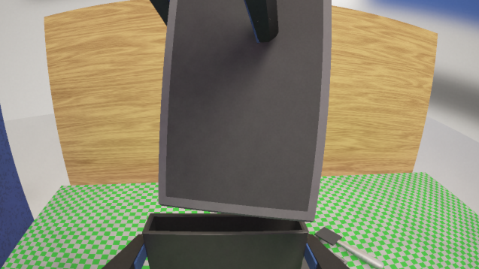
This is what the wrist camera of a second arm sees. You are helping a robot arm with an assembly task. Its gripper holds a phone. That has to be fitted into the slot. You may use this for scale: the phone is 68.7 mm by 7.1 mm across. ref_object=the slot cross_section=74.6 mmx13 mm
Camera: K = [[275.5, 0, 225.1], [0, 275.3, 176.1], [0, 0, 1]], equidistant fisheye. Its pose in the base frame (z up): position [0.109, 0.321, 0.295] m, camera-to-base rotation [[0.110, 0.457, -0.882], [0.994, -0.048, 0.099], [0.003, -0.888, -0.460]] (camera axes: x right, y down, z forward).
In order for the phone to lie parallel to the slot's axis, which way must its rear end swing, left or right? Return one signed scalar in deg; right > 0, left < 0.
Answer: -3
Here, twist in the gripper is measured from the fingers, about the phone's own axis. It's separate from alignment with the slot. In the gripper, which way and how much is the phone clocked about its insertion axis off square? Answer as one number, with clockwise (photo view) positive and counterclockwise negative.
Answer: -31°
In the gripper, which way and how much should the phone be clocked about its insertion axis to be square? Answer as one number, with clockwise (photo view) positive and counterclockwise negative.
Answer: 31°
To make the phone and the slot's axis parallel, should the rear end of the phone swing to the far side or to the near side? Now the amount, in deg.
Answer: 12° to the near side
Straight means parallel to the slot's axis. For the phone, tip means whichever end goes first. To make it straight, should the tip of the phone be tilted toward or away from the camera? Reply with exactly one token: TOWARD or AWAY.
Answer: AWAY
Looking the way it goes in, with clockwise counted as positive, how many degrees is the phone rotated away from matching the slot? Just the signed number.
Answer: +10
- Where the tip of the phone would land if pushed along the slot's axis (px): x=234, y=234
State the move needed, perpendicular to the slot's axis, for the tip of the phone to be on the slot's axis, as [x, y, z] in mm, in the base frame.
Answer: [-10.1, -3.0, -0.5]
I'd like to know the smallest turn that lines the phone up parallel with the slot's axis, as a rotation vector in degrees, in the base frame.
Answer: [5, 12, 0]
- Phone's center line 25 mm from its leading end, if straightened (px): x=236, y=159
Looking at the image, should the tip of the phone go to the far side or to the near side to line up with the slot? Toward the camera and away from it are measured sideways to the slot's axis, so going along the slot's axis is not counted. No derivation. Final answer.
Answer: Far side
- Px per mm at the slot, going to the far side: 1.1
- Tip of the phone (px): x=235, y=212
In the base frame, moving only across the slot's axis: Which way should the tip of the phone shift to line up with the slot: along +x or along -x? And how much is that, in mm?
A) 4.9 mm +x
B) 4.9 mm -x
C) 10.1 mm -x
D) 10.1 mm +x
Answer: C
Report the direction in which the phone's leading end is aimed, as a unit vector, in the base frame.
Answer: [0.25, -0.09, -0.96]
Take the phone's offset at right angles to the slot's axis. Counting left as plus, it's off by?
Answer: -4.3 mm
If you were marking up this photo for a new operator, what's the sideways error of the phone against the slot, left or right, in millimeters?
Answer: Right, 4.3 mm
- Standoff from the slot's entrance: 12.0 mm
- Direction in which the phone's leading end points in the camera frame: [-0.07, 0.97, 0.21]
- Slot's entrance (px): x=225, y=223
